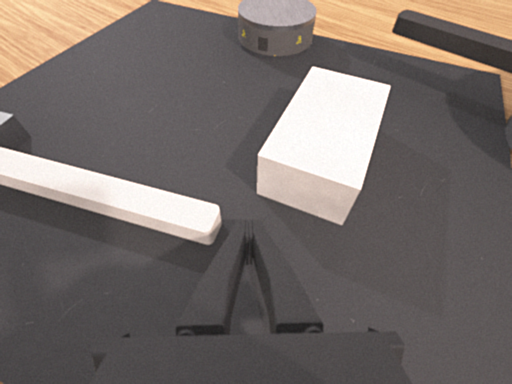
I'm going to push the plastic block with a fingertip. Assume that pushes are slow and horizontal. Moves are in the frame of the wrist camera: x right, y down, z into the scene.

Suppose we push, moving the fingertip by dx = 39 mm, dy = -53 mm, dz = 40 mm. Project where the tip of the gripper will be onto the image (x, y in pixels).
[303, 152]

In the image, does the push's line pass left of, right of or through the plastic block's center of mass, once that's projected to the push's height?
Left of it

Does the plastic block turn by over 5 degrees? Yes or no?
Yes
